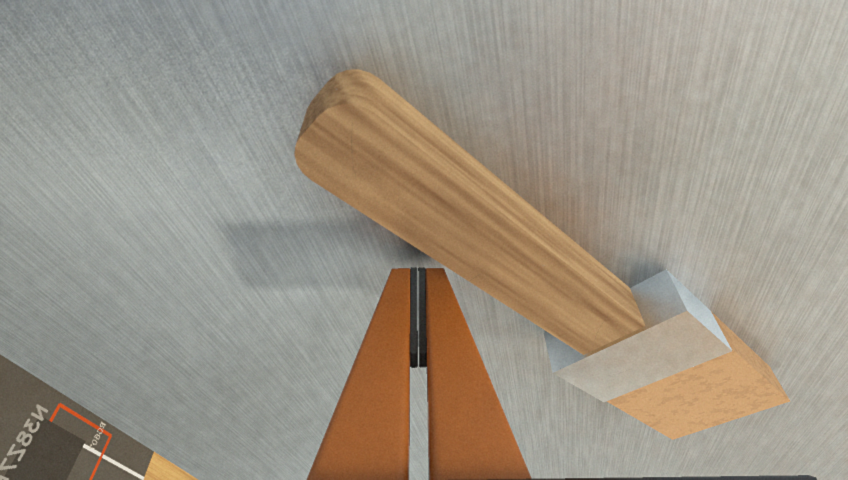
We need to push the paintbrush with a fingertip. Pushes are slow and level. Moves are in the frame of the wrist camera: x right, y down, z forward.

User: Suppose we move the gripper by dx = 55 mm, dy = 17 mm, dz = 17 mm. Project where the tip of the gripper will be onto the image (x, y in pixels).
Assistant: (615, 329)

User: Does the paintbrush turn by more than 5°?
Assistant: No.

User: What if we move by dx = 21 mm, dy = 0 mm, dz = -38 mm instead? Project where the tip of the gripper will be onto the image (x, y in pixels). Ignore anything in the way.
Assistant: (542, 292)

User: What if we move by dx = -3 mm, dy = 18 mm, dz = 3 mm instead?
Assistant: (405, 348)

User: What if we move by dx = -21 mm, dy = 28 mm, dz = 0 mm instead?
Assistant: (332, 390)
